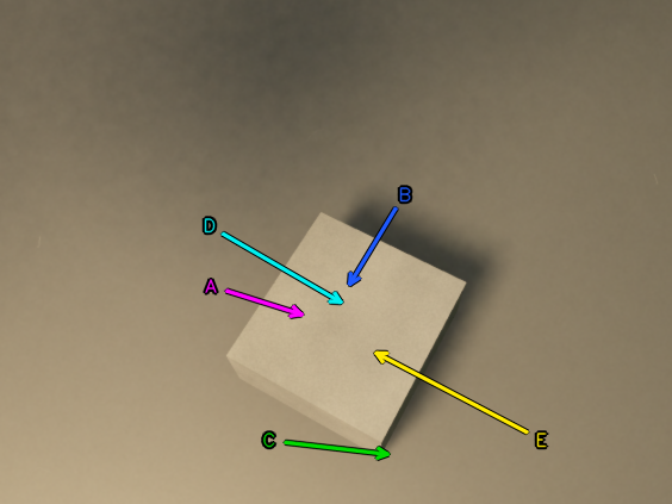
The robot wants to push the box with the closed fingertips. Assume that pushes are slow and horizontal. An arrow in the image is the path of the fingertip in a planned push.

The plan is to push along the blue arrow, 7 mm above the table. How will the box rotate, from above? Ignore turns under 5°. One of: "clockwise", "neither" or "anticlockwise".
anticlockwise
